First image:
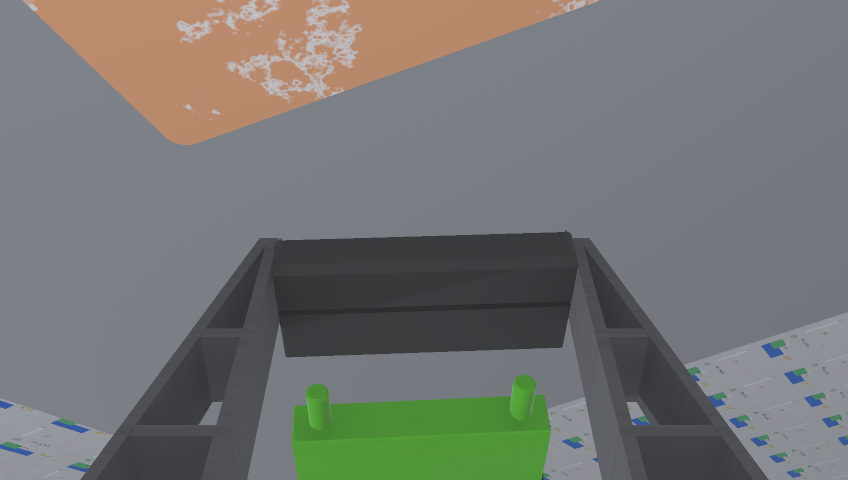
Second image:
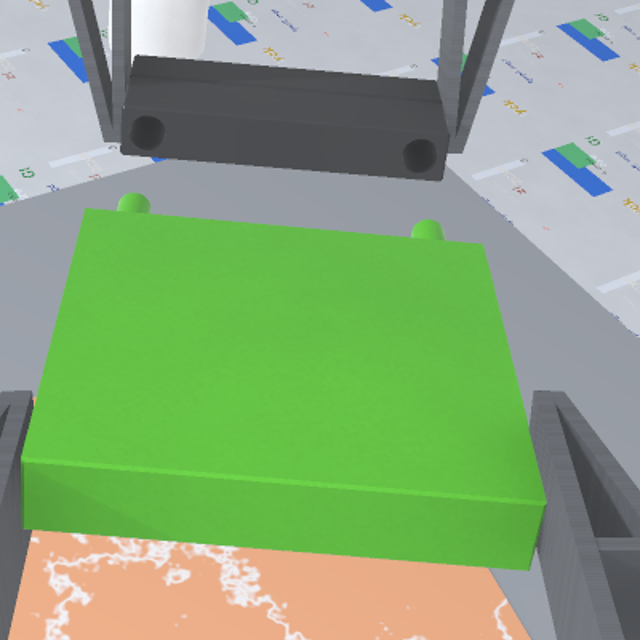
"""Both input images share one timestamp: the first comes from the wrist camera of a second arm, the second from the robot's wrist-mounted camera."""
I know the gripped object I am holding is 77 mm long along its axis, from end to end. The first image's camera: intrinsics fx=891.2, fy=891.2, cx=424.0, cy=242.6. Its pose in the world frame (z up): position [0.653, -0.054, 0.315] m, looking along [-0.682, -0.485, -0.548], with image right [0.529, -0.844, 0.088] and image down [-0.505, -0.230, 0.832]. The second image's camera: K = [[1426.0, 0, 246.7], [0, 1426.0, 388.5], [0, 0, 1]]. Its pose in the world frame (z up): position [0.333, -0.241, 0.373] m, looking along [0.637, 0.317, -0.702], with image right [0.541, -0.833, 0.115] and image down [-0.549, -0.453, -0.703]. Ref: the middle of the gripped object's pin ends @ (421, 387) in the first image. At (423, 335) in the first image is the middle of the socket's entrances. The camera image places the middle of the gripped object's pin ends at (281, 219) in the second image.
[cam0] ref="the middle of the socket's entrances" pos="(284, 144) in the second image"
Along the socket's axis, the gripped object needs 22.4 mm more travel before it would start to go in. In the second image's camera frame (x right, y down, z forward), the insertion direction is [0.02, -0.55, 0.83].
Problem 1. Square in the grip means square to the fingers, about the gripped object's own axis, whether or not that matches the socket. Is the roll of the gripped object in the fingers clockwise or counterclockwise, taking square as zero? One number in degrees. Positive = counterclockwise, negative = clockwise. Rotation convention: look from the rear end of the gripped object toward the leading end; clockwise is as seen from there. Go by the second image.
-6
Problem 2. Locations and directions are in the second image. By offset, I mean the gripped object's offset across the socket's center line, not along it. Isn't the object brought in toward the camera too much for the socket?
No
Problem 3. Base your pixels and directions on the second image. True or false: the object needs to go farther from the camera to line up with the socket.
False
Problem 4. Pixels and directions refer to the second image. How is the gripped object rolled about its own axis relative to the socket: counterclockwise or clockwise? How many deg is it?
0 degrees
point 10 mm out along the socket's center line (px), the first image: (423, 364)
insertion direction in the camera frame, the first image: [0.01, -0.70, -0.71]
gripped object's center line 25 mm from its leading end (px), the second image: (281, 296)
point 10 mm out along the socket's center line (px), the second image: (284, 169)
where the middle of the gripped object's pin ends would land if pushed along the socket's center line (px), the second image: (281, 161)
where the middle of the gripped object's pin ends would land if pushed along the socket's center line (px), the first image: (422, 324)
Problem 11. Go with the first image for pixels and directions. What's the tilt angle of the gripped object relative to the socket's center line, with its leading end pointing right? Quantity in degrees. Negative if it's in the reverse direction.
0
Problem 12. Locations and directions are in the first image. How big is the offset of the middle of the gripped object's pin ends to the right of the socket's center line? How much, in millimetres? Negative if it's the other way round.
0
